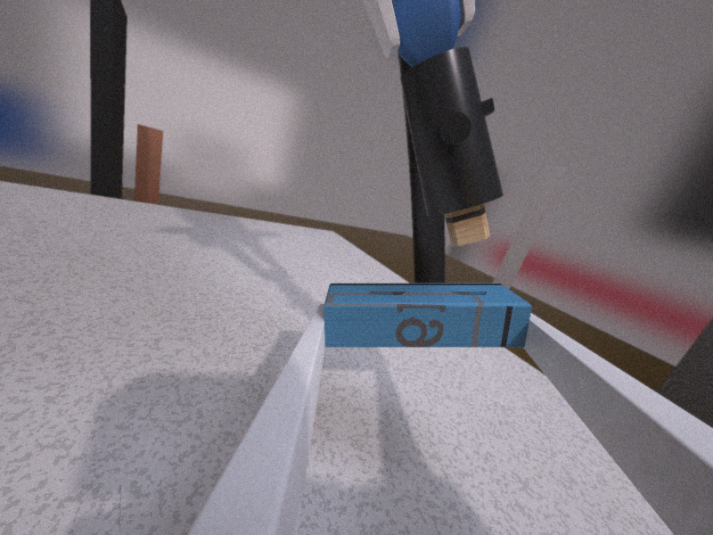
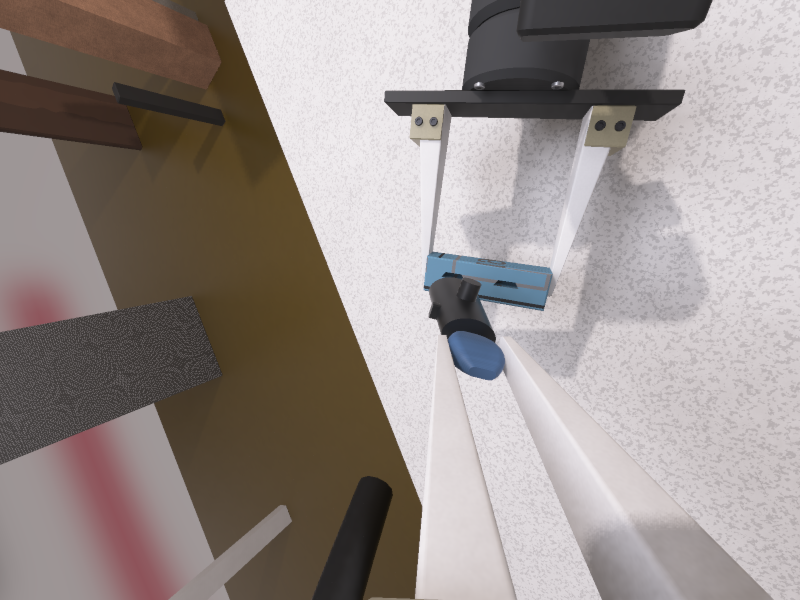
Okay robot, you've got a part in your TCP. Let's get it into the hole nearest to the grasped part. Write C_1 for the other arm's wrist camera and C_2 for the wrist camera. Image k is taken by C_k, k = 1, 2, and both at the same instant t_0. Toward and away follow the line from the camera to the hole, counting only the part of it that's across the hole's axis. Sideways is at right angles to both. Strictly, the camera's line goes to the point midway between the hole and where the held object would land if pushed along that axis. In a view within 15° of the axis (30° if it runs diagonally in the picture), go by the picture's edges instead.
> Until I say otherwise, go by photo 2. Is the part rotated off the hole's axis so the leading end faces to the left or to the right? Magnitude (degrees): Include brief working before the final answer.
Leading end at [449, 285]
50 mm back along its center line: [466, 330]
If it were straight, that would be at [427, 320]
The difference has a component of 38.7 px to the right
At about 2.64 px/mm, that's 38.7 / 2.64 = 14.7 mm
Its rear end leans asin(14.7 / 50) = 17° that way, so its leading end points to the left
Answer: Left, 17°

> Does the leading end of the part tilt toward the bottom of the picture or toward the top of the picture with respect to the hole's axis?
Up

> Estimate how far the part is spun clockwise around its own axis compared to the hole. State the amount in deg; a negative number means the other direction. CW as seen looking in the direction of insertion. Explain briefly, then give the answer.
Across its leading end, its midline runs from [439, 283] to [460, 288]
Matched to the hole, that would run from [438, 285] to [461, 286]
So it's rolled about 11° clockwise
Answer: 11

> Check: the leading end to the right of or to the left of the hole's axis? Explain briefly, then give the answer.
Leading end at [449, 285], hole at [453, 275]
Gap along the axis ≈ 18.4 mm
Pushed straight in, it lands at [455, 277]
Its miss has a component of 2.5 px to the right
Scale that way ≈ 1.75 px/mm
Offset = 2.5 / 1.75 = 1.4 mm
Answer: Right
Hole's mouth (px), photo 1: [470, 293]
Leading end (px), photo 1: [471, 242]
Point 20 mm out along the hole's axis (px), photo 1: [477, 237]
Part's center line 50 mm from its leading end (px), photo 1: [437, 83]
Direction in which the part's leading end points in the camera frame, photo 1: [0.30, 0.93, 0.23]
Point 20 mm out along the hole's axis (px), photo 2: [446, 285]
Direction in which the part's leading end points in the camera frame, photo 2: [0.02, -0.38, 0.93]
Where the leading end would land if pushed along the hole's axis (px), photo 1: [465, 292]
